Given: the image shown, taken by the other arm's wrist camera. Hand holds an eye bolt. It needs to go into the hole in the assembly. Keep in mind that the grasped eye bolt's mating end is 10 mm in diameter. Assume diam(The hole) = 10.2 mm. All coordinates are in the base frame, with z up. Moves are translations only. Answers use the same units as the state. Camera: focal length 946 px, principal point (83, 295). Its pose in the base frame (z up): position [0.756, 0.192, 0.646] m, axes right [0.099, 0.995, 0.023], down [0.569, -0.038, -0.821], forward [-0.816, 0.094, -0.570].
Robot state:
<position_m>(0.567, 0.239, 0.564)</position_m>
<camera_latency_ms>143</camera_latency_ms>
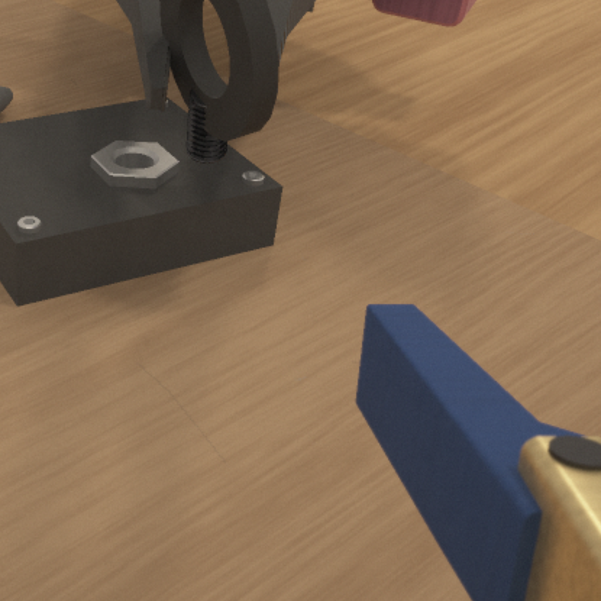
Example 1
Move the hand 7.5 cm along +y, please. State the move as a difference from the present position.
(0.000, 0.075, 0.000)

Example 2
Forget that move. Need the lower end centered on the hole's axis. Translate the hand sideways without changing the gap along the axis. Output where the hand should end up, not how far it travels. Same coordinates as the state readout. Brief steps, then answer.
Now at (0.567, 0.239, 0.564)
Move by (-0.016, -0.014, 0.000)
x: 0.567 - 0.016 = 0.551
y: 0.239 - 0.014 = 0.225
z: 0.564 + 0.000 = 0.564
=> (0.551, 0.225, 0.564)

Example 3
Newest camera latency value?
143 ms
